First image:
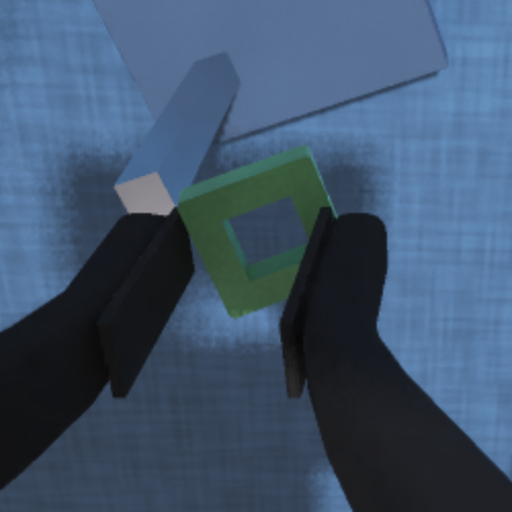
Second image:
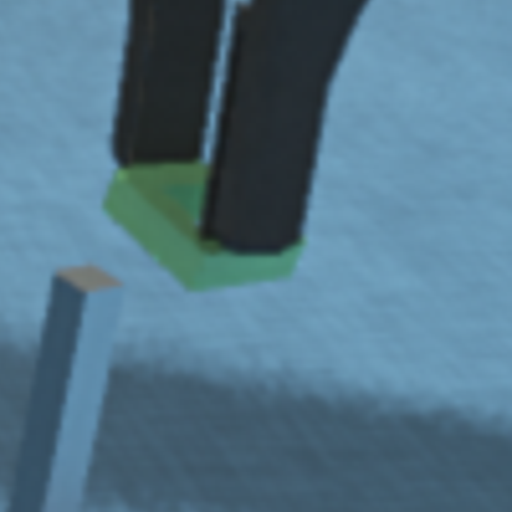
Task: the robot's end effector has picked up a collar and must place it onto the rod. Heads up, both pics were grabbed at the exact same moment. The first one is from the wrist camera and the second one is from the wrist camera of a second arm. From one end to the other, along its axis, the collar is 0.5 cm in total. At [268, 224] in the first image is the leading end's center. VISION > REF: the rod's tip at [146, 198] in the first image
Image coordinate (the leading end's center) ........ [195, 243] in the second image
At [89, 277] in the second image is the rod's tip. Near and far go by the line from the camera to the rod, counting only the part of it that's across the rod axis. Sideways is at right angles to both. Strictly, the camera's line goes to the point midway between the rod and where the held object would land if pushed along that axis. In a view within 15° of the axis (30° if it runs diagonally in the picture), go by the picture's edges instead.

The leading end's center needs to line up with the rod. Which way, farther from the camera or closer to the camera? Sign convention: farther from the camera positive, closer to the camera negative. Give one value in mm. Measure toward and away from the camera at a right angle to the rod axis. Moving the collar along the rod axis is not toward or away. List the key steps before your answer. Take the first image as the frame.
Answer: The first image: leading end at [268, 224], rod at [146, 198]
The second image: leading end at [195, 243], rod at [89, 277]
Let g be the gap along the axis, d the offset away from the first image's camera, and s the offset to the right in the first image
s ≈ 15.1 mm
In the first image it looks -3.9 mm out along the axis: 0.5 g + 0.86 d - 0.1 s = -3.9
In the second image it looks 5.8 mm out along the axis: 0.92 g - 0.01 d - 0.4 s = 5.8
Solving: g = 12.8 mm, d = -10.2 mm
Final answer: 10.2
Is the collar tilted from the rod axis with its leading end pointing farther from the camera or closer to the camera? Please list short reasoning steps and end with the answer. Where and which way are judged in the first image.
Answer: Leading end at [268, 224]
10 mm back along its center line: [271, 256]
If it were straight, that would be at [256, 265]
The difference has a component of 12.4 px closer to the camera
At about 7.71 px/mm, that's 12.4 / 7.71 = 1.6 mm
Its tail end leans asin(1.6 / 10) = 9° that way, so its leading end points farther from the camera
Final answer: Farther
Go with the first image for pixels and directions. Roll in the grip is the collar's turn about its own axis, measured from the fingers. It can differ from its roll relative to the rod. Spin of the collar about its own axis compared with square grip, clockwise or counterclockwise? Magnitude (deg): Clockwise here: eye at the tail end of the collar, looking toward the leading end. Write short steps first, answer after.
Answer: Across its leading end, its midline runs from [205, 247] to [330, 200]
Square in the fingers, that would run from [200, 230] to [335, 218]
So it's rolled about 17° counterclockwise
Final answer: 17° counterclockwise
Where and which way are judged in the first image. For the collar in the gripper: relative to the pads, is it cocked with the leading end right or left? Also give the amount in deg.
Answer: 14° left
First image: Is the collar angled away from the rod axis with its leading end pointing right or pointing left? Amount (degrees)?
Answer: 6° left
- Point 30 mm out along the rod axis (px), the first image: [75, 324]
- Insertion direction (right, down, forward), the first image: [-0.08, -0.45, 0.89]
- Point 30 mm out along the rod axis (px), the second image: [133, 36]
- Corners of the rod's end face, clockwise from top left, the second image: [53, 270], [91, 263], [125, 284], [87, 292]
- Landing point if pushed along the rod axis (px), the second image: [172, 349]
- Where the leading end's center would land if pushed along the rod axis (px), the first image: [281, 179]
